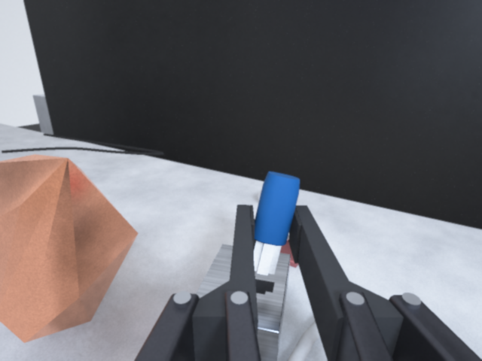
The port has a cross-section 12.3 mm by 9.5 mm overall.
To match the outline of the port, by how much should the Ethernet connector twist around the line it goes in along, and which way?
Clockwise, 14°.

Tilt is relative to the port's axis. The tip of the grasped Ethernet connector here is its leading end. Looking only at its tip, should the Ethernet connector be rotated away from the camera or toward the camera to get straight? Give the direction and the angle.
Away from the camera, 13°

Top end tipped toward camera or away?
away

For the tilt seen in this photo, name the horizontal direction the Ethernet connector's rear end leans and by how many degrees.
Right, 10°

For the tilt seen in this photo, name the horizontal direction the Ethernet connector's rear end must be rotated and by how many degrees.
Left, 10°

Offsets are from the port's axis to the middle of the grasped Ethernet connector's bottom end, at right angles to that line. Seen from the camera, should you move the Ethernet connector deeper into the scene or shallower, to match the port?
Deeper

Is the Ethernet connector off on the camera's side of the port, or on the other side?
the camera's side
